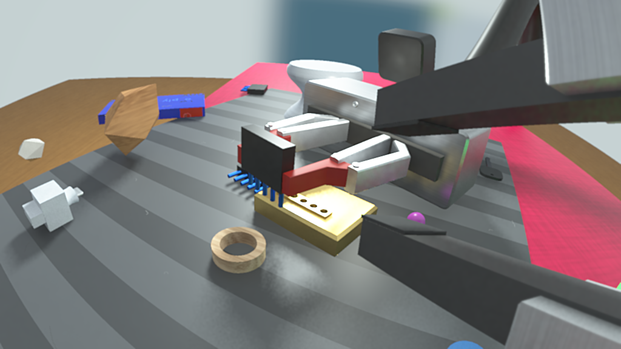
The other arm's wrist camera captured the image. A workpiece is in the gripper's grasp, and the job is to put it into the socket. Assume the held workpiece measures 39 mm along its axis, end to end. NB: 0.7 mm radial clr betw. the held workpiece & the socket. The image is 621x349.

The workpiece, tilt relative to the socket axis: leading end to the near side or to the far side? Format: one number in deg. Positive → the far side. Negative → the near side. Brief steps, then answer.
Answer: If it were straight, the workpiece would be seen about 59° from end-on
It's seen about 59° from end-on
Its rear end leans 59 - 59 = 0°
Final answer: 0
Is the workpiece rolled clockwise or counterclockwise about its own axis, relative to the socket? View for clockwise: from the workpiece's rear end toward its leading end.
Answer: clockwise
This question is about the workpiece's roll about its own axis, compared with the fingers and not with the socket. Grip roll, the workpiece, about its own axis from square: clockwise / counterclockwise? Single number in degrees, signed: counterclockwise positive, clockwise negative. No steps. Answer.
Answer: 0
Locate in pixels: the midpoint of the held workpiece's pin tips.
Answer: (264, 194)
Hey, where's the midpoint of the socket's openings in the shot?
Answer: (303, 200)
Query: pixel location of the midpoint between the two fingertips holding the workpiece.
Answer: (260, 168)
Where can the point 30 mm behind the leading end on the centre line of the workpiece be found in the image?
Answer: (266, 150)
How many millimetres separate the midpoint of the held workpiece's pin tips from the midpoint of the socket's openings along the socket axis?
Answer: 2.5 mm
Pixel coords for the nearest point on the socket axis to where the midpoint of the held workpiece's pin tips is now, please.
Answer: (303, 197)
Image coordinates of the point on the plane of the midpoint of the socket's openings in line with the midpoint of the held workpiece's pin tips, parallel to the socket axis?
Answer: (264, 198)
